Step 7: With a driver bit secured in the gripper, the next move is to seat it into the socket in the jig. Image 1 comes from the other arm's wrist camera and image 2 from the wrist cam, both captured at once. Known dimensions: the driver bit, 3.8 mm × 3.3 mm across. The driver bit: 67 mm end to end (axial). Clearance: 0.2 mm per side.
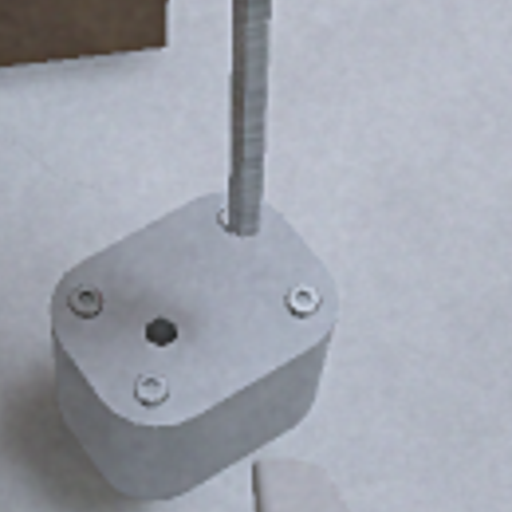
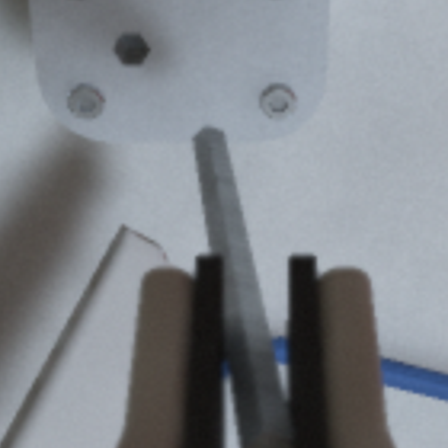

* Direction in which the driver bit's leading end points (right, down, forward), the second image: [-0.08, -0.46, 0.88]
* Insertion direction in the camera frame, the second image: [0.00, -0.64, 0.77]
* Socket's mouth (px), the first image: (161, 332)
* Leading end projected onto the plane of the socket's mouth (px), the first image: (234, 308)

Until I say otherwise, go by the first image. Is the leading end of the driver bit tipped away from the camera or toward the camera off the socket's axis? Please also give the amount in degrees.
Toward, 12.3°

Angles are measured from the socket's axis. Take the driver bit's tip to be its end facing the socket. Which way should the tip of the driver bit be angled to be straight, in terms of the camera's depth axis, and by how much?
Away from the camera, 12.3°
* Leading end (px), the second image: (209, 142)

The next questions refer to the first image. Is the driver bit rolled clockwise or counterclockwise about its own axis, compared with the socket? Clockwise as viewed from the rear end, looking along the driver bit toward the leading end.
Clockwise

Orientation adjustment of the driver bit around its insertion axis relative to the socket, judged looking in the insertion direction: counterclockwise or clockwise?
counterclockwise

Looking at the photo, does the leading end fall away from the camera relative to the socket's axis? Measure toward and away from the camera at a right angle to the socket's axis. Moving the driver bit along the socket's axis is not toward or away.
Yes

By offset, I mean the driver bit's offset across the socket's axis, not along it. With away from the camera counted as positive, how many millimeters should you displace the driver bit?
-4.2 mm
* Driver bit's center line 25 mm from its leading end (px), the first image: (250, 42)
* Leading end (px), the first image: (245, 227)
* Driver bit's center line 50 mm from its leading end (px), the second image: (247, 341)
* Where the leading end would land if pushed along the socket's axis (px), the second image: (214, 67)

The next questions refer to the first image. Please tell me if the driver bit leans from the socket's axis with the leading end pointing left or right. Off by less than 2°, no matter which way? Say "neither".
Right
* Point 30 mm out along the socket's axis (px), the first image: (168, 189)
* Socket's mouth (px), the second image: (131, 49)
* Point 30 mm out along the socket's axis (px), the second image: (109, 183)

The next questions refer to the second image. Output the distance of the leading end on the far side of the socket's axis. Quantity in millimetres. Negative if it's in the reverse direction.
0.8

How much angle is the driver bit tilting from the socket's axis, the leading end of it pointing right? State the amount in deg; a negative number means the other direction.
-3.1

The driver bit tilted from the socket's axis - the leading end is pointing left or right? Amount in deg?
Left, 3.1°
